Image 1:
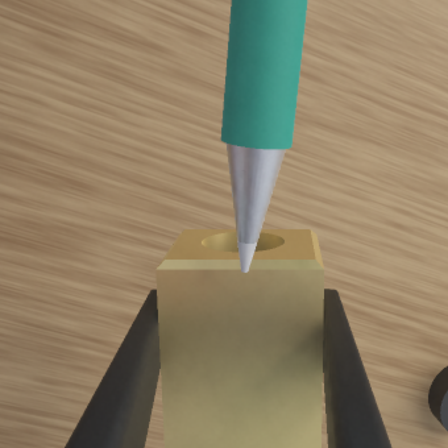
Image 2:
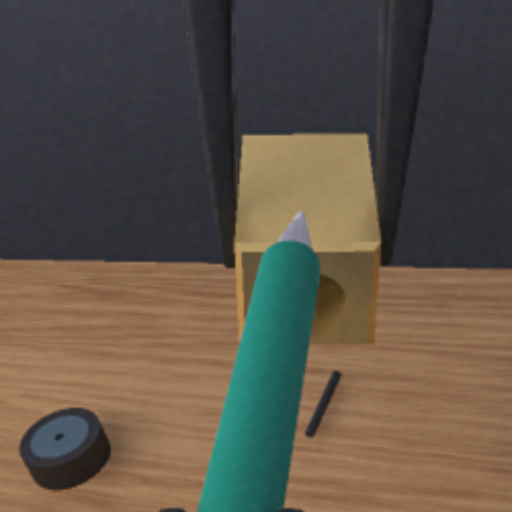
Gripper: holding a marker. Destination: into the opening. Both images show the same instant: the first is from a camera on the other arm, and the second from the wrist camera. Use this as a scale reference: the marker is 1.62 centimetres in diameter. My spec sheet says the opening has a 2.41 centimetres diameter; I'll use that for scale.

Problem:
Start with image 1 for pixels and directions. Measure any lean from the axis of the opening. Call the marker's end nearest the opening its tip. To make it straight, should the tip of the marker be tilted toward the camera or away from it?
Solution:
The tip should be tilted 3° toward the camera.
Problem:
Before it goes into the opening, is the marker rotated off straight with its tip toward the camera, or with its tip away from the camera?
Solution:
It's rotated with its tip away from the camera.
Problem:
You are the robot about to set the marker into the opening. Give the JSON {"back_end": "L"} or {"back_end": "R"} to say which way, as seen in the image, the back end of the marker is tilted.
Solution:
{"back_end": "R"}
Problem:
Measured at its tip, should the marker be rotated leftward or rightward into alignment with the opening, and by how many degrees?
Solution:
Rightward, 6°
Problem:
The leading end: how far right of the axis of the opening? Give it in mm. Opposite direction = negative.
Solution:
0
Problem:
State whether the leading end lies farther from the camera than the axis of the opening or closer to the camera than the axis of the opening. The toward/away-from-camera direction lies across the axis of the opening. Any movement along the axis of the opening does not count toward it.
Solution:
Closer
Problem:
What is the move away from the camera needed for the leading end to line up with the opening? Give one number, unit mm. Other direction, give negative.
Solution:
33
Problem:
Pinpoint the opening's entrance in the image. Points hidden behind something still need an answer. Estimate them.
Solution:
(243,241)
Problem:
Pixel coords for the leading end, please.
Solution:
(244,271)
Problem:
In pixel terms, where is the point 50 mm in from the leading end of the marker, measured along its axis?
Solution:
(264,56)
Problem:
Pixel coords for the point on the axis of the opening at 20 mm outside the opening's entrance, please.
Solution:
(242,172)
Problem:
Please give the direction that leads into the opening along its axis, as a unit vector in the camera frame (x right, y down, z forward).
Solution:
[0.00, 0.97, 0.24]
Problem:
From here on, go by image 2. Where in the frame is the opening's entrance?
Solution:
(308,305)
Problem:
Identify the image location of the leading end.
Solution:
(301,213)
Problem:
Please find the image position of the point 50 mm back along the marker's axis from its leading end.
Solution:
(282,306)
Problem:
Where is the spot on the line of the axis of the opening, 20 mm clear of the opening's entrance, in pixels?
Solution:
(309,344)
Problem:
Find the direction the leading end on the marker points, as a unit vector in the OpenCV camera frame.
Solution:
[0.13, -0.61, 0.78]
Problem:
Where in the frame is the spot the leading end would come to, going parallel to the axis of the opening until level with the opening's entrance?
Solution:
(301,211)
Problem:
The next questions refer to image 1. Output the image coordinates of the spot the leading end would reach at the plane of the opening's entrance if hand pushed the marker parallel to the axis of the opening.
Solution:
(244,275)
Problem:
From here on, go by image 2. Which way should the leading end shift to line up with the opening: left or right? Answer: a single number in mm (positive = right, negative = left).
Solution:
1
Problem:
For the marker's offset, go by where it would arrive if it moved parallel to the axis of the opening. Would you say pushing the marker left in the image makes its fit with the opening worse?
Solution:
Yes
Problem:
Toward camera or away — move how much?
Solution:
33 mm away from the camera.
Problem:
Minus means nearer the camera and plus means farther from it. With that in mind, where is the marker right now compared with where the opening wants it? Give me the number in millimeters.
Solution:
-33 mm
